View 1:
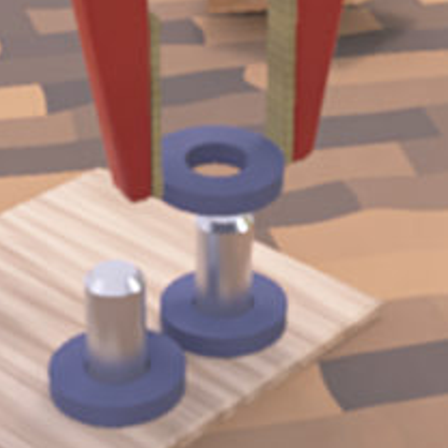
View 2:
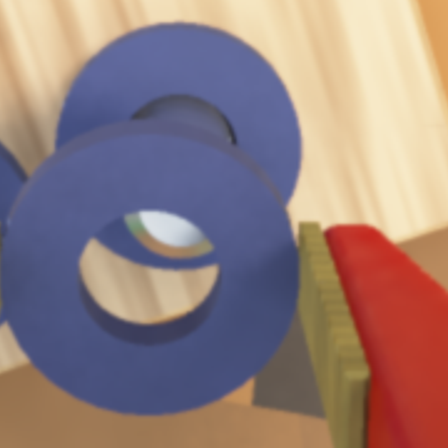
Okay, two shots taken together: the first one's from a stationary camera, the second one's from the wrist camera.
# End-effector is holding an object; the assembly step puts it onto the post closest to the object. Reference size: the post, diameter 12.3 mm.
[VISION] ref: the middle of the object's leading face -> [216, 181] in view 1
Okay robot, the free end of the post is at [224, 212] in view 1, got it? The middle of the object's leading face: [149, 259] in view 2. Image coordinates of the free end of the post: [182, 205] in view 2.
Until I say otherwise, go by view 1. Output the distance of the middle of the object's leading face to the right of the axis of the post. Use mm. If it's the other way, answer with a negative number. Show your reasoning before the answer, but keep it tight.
Leading end at [216, 181], post at [224, 212]
Gap along the axis ≈ 9.6 mm
Pushed straight on, it lands at [216, 221]
Its miss has a component of 7.9 px to the left
Scale that way ≈ 4.76 px/mm
Offset = 7.9 / 4.76 = 1.7 mm
Answer: -1.7
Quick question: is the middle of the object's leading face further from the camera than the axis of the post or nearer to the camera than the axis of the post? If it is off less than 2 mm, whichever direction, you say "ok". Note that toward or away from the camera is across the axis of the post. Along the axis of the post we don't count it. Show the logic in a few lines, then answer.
View 1: leading end at [216, 181], post at [224, 212]
View 2: leading end at [149, 259], post at [182, 205]
Let g be the gap along the axis, d the offset away from view 1's camera, and s the offset to the right in view 1
s ≈ -1.7 mm
In view 1 it looks 6.4 mm out along the axis: 0.87 g + 0.5 d = 6.4
In view 2 it looks 4.9 mm out along the axis: 0.27 g - 0.82 d + 0.51 s = 4.9
Solving: g = 9.6 mm, d = -3.9 mm
Answer: Nearer
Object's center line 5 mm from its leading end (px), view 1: [216, 160]
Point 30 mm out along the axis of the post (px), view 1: [224, 84]
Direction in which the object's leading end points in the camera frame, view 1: [-0.05, 0.89, 0.45]
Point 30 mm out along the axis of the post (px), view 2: [188, 300]
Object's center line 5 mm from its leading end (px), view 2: [149, 278]
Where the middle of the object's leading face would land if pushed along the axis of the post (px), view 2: [149, 230]
